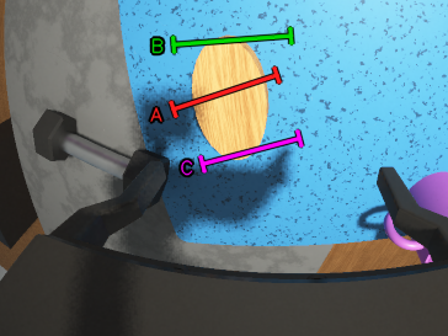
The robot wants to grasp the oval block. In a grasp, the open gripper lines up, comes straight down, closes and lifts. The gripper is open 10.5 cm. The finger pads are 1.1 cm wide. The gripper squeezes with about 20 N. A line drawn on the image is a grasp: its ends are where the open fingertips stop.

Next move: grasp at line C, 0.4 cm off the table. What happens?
It slips out as the fingers close.
